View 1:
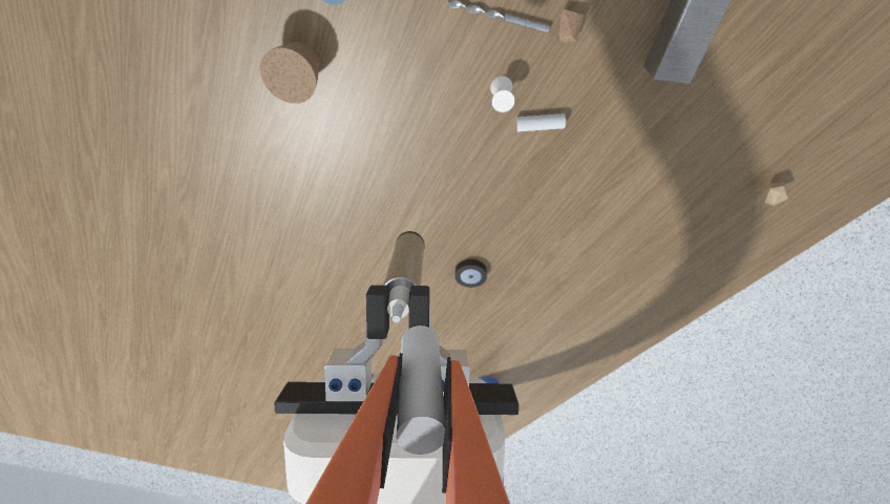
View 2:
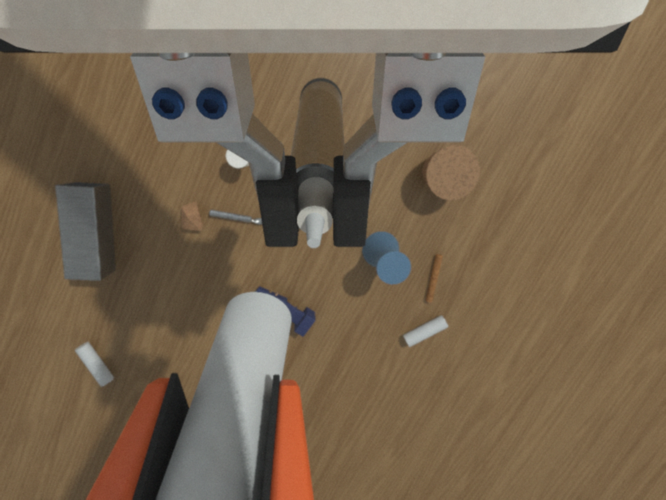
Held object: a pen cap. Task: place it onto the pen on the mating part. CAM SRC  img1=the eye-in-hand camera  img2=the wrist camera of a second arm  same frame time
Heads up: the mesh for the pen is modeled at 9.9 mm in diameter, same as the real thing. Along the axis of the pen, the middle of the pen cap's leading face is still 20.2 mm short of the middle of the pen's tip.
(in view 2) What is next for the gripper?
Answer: Tilt the pen cap's tail end 3° right and 4° to the far side, pivoting on its leading end. Move the pen cap 9.7 mm right and 3.7 mm to the near side. Then push it straight on.
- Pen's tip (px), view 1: (396, 319)
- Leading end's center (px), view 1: (420, 341)
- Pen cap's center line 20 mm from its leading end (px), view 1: (420, 378)
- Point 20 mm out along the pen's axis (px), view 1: (391, 345)
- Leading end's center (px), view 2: (258, 315)
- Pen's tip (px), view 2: (313, 243)
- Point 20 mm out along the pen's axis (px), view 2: (310, 307)
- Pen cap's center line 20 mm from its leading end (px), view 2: (234, 408)
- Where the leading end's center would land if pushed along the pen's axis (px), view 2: (270, 250)
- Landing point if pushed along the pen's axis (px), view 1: (421, 314)
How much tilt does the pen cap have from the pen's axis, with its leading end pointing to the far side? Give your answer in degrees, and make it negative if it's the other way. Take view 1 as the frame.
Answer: -4
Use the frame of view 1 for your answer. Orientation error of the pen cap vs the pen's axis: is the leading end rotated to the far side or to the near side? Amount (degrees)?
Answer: Near side, 4°
